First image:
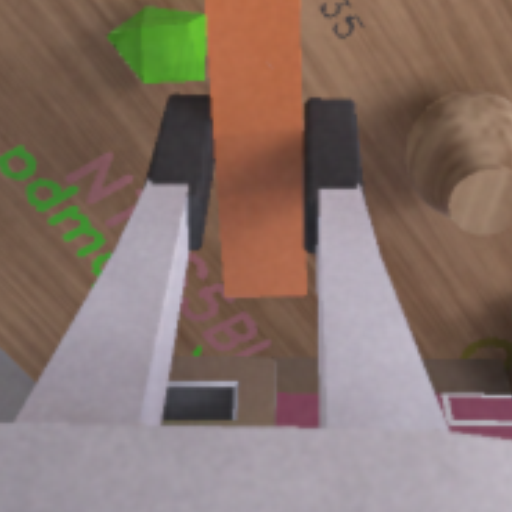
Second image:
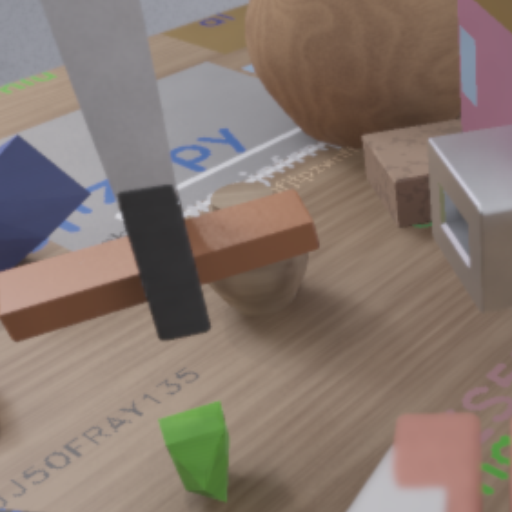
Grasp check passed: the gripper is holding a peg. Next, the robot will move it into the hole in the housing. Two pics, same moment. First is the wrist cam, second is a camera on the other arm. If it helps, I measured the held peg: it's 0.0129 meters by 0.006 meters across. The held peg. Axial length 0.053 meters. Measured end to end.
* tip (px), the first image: (266, 288)
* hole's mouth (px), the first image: (190, 400)
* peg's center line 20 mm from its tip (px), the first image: (261, 175)
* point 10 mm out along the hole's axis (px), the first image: (188, 355)
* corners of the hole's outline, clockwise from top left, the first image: (150, 383), (234, 384), (232, 417), (144, 416)
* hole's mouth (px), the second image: (453, 224)
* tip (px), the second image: (308, 217)
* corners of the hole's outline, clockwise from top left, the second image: (440, 187), (466, 225), (468, 263), (442, 223)
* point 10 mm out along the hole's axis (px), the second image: (401, 235)
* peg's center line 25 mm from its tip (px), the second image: (170, 258)
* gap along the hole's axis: 0.0240 m
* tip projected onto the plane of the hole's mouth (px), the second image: (432, 195)
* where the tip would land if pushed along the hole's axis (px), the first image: (264, 398)
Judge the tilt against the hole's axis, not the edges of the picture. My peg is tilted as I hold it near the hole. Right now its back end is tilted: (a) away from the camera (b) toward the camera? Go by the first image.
a
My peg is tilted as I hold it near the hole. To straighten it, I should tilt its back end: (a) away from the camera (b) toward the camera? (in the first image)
b
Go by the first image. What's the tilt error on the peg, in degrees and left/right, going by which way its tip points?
3° right
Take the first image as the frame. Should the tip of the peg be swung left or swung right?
It should be swung left.
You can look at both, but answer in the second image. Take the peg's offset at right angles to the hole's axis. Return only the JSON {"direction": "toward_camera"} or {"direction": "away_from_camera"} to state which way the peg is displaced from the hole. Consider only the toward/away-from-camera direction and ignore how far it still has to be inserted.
{"direction": "away_from_camera"}
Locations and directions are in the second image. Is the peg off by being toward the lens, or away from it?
Away from the lens, 11.2 mm.
